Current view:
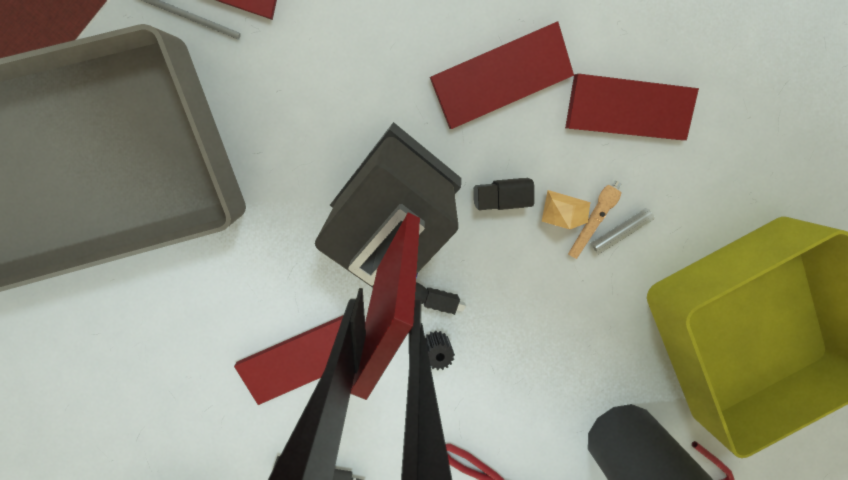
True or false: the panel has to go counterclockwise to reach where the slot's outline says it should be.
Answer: False.
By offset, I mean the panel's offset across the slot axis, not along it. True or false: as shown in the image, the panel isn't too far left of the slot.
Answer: True
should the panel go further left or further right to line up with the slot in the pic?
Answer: further left
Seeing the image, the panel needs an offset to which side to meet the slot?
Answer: The left
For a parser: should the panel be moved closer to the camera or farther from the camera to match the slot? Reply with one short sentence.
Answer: It should be moved farther from the camera.
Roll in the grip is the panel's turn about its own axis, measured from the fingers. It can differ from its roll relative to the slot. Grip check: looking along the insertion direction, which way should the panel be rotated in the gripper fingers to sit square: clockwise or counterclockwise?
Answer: Counterclockwise
